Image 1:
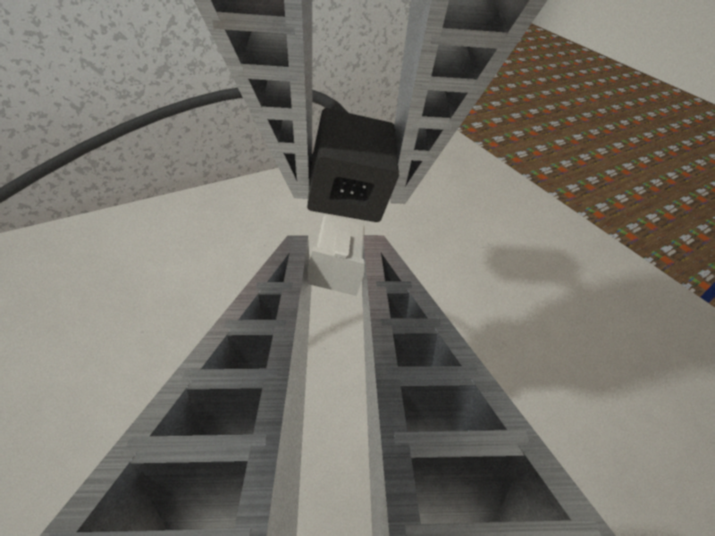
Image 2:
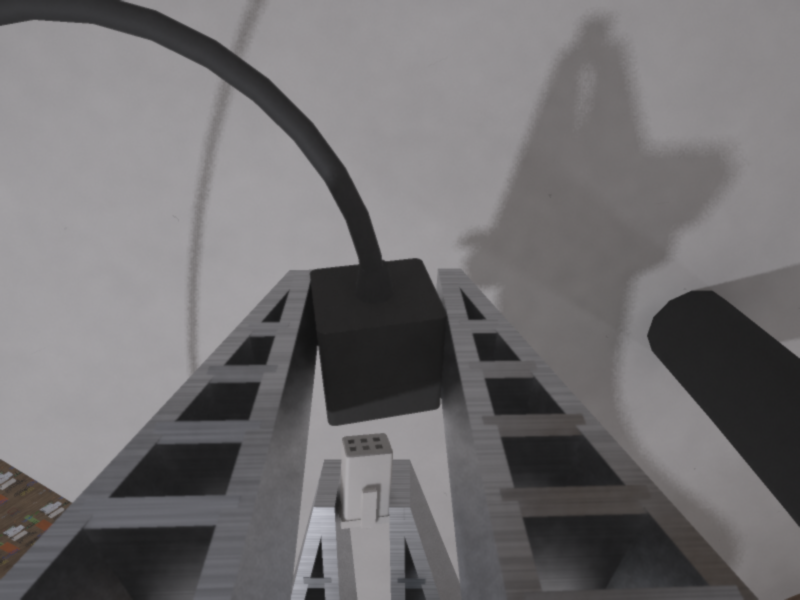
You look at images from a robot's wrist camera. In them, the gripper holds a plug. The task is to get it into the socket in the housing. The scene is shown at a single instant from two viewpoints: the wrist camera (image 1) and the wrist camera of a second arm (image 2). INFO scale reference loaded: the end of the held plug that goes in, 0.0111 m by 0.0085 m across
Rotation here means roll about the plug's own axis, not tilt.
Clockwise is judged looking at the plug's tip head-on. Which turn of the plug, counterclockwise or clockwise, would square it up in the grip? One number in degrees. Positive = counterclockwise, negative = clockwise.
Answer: -14.7
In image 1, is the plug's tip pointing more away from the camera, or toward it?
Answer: Away
